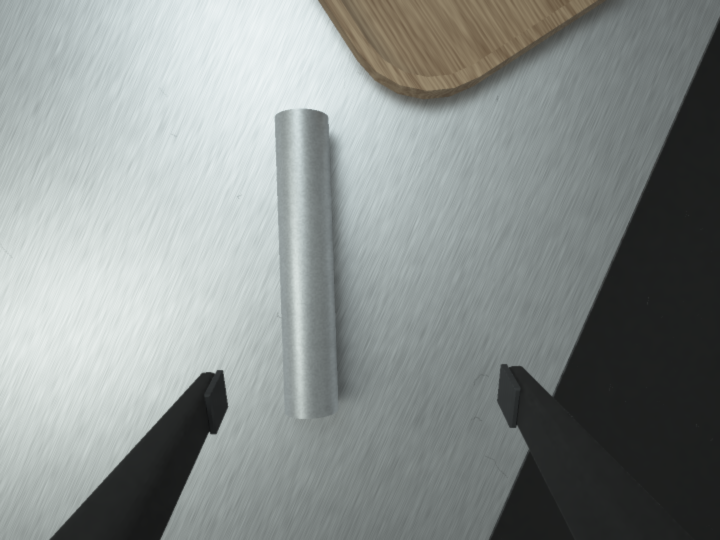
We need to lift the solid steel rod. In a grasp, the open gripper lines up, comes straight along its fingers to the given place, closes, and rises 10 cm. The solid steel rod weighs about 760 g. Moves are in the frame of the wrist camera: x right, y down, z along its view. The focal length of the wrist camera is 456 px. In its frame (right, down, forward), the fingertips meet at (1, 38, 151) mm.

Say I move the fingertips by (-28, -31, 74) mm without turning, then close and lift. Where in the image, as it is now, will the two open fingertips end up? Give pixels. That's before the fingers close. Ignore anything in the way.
(213, 286) and (395, 282)

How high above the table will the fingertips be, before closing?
30 mm

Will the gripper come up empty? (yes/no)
yes
